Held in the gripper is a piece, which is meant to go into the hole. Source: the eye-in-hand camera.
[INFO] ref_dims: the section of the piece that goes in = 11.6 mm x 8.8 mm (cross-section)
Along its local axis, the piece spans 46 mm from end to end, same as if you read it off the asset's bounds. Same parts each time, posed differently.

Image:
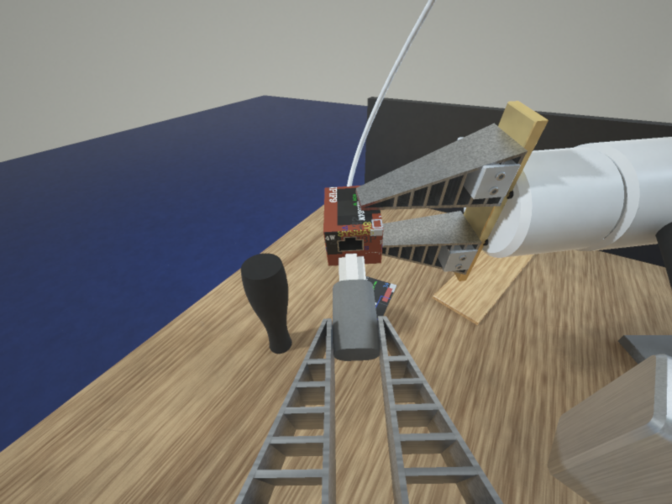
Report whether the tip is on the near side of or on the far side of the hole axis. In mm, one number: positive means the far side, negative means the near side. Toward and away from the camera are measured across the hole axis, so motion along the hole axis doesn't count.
0
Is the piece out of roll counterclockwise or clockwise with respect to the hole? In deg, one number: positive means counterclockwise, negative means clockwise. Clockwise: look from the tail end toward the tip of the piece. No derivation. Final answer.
0

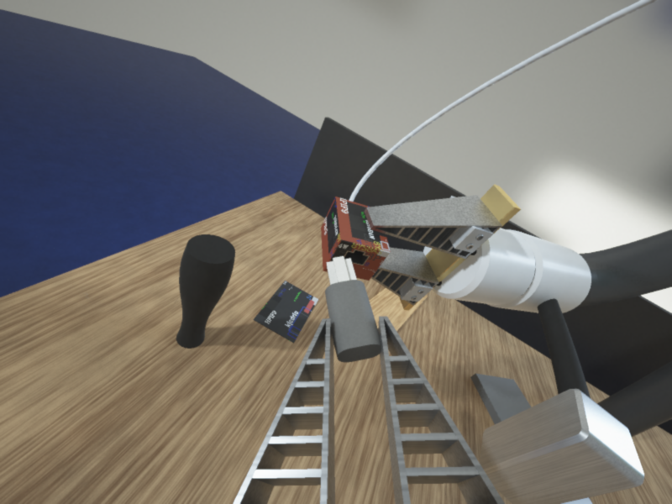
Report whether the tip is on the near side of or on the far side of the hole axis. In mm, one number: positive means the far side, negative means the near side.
-10
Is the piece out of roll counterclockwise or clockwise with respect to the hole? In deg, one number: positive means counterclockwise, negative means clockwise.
26

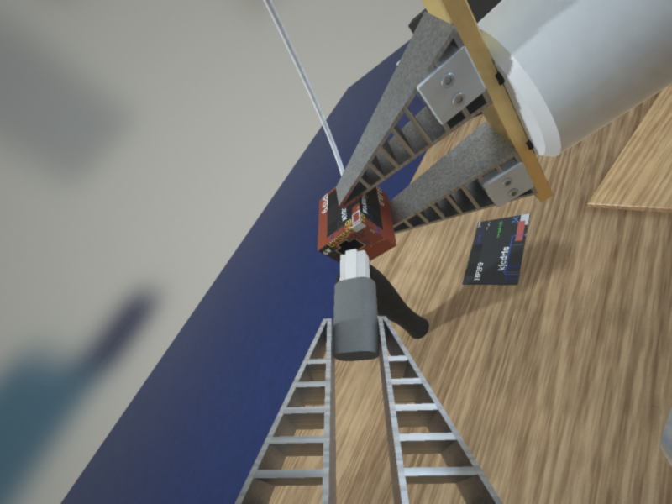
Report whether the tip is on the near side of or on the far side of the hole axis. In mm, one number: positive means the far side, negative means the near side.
-1
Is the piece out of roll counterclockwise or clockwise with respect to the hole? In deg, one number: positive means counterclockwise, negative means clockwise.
-24

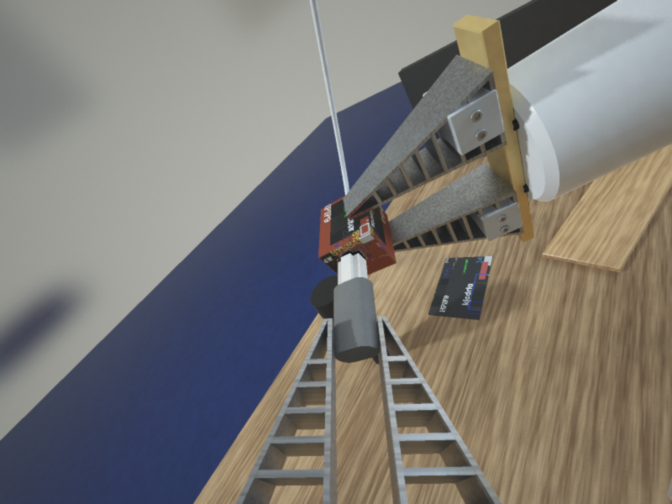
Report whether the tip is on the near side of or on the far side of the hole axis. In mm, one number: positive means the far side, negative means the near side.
0
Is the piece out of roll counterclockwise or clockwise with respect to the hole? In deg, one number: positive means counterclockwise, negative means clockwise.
0

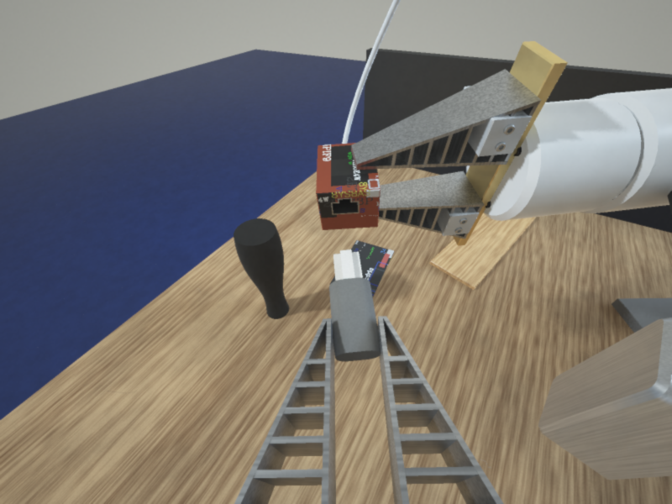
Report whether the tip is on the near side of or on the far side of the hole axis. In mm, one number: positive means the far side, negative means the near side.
12
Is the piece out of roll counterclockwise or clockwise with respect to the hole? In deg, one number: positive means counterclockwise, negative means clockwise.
0

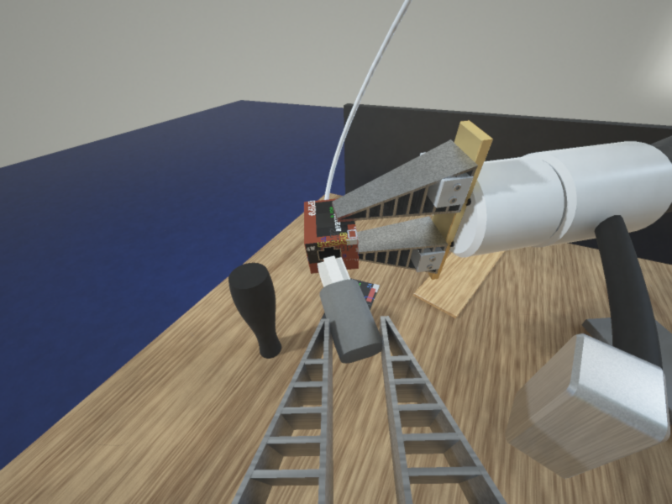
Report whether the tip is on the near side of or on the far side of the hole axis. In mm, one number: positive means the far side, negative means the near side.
-13
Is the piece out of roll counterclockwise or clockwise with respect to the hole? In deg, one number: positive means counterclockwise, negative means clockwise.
-1

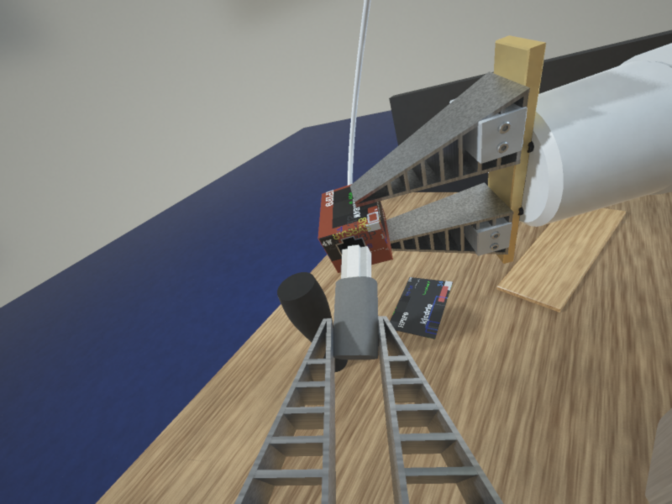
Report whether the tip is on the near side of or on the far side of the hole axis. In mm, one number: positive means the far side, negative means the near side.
-1
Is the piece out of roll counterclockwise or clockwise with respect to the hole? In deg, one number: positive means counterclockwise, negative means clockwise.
-2
